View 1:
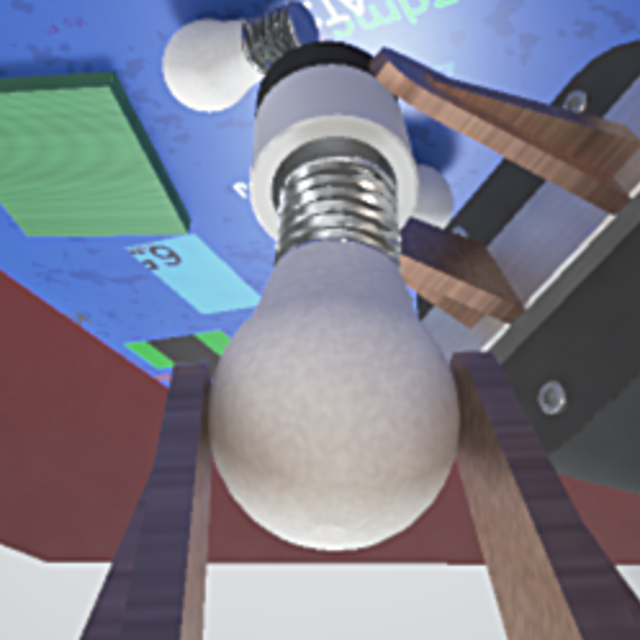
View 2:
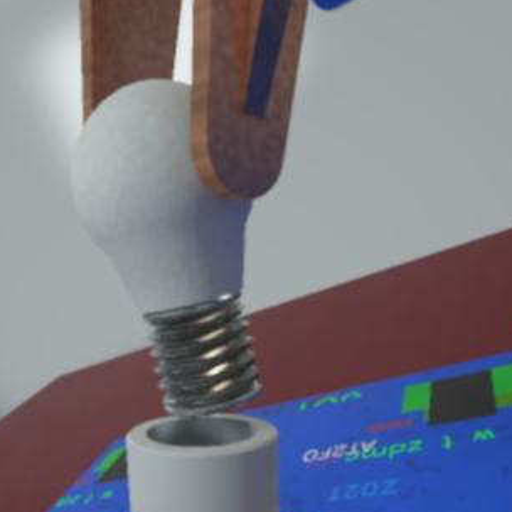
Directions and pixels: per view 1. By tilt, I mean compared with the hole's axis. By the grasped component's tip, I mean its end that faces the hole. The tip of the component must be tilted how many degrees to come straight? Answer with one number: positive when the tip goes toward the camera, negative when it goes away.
-10°
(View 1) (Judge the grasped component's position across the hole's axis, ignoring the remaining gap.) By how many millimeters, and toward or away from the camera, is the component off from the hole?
1.9 mm toward the camera.
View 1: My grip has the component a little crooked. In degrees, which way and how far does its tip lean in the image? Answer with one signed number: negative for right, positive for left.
-5°
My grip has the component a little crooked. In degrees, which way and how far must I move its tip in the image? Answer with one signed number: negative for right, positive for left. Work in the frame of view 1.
5°
